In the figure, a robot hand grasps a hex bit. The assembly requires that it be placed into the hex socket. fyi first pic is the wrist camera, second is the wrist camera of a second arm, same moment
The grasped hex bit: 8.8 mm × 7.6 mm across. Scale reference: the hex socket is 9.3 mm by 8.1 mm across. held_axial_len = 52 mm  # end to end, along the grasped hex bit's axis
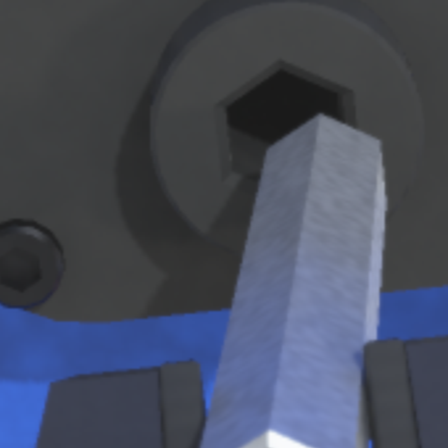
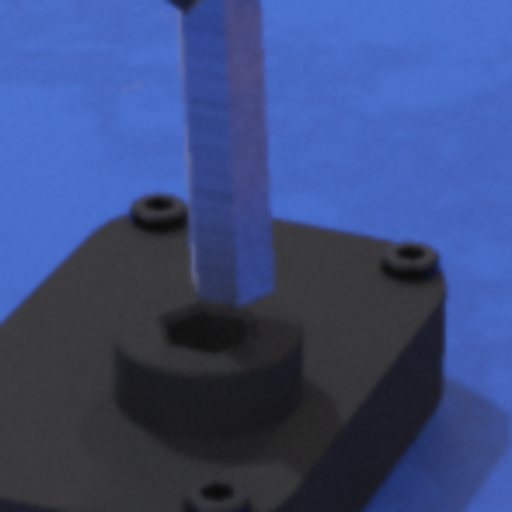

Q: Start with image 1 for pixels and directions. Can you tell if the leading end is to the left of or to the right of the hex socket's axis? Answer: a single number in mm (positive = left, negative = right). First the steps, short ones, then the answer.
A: Leading end at [327, 173], hex socket at [287, 136]
Gap along the axis ≈ 3.9 mm
Pushed straight in, it lands at [323, 156]
Its miss has a component of 32.5 px right
Scale that way ≈ 14.56 px/mm
Offset = 32.5 / 14.56 = 2.2 mm
So: -2.2

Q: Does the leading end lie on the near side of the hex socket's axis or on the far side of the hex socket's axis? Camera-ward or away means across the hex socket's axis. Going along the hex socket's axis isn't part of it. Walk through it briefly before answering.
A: Image 1: leading end at [327, 173], hex socket at [287, 136]
Image 2: leading end at [233, 286], hex socket at [208, 327]
Let g be the gap along the axis, d the offset away from image 1's camera, and s the offset to the right in image 1
s ≈ 2.2 mm
In image 1 it looks 2.8 mm out along the axis: 0.29 g + 0.96 d - 0.02 s = 2.8
In image 2 it looks 4.1 mm out along the axis: 0.87 g - 0.17 d + 0.46 s = 4.1
Solving: g = 3.9 mm, d = 1.8 mm
So: far side
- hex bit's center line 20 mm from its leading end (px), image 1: [312, 278]
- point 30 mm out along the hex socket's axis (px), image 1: [309, 288]
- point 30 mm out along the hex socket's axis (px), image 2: [206, 57]
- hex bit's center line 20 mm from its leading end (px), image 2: [224, 117]
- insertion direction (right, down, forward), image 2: [-0.09, 0.87, 0.48]
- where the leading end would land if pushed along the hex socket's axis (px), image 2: [233, 319]
